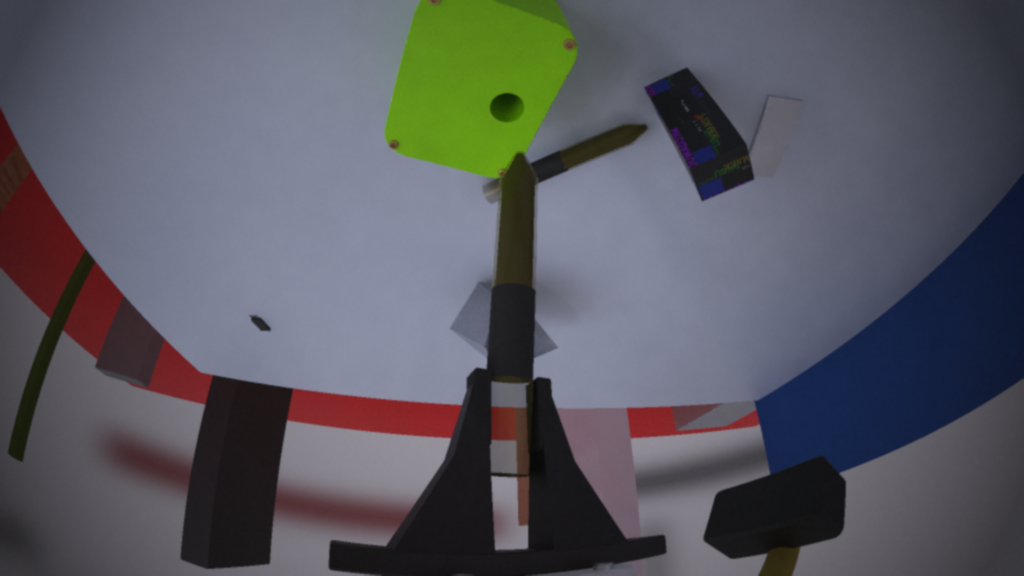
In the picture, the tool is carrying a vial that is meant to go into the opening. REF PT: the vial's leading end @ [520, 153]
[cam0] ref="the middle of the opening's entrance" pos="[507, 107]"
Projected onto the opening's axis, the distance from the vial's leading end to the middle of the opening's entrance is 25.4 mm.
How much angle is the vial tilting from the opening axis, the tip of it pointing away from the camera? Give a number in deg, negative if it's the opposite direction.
-13
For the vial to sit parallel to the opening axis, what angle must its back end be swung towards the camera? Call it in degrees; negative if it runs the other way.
+13
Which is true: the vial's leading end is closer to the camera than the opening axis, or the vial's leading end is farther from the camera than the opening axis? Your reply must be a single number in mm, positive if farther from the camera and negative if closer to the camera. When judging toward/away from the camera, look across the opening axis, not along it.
+5.1
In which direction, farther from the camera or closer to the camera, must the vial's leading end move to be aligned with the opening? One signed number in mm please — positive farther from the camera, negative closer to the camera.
-5.1
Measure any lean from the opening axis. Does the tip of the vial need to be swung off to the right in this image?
No.
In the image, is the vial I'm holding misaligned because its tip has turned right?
Yes
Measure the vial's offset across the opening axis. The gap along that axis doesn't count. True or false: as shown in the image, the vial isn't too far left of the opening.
True
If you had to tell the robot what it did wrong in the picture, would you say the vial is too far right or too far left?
I'd say it's too far right.
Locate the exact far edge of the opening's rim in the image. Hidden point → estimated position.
[507, 122]
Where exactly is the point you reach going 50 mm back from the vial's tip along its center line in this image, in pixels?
[514, 281]
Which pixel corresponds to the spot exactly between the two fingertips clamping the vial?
[509, 377]
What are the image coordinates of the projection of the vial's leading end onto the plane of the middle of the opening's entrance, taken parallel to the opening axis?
[517, 118]
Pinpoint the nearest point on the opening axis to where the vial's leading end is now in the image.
[508, 142]
